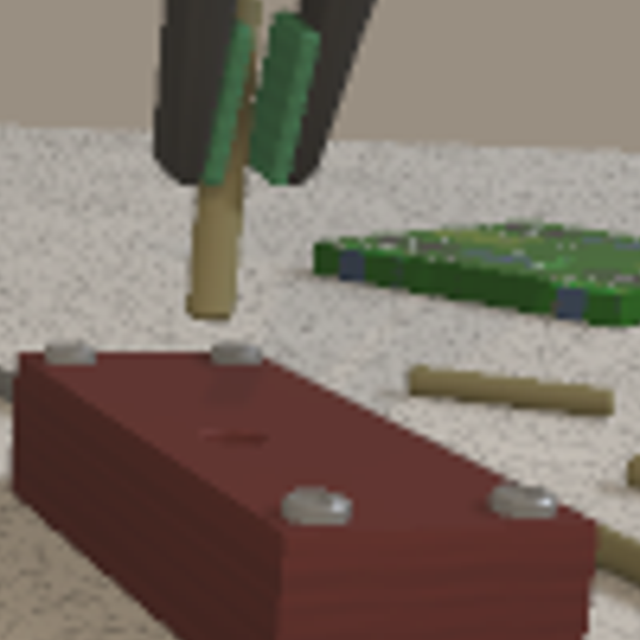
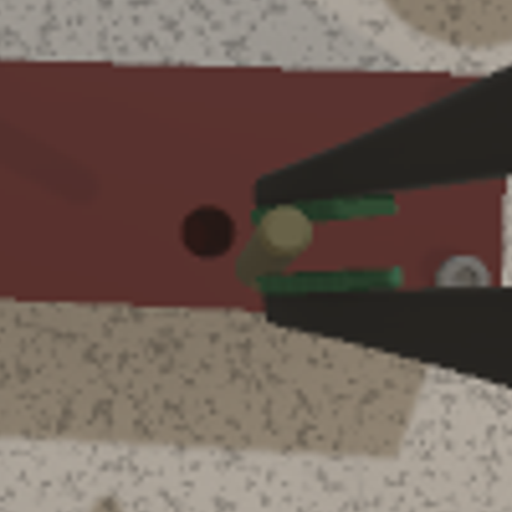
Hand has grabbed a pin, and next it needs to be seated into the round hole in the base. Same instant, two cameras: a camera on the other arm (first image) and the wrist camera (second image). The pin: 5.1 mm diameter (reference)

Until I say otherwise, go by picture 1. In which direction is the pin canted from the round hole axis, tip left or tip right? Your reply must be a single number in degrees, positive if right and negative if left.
-1.2

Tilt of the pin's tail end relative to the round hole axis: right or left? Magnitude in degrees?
right, 1.2 degrees

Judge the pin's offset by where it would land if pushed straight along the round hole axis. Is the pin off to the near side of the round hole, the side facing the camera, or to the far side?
near

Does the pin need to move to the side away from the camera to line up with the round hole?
Yes

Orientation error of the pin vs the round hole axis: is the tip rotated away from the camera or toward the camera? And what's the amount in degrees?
toward, 11.2 degrees
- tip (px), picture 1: (209, 321)
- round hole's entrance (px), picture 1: (233, 437)
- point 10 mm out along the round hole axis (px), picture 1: (239, 346)
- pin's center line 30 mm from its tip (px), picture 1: (235, 33)
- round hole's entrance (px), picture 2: (208, 232)
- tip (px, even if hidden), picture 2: (255, 269)
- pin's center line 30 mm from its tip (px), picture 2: (281, 236)
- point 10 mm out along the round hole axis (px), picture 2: (226, 229)
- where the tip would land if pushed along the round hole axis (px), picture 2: (229, 270)
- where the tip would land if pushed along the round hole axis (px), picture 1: (200, 444)
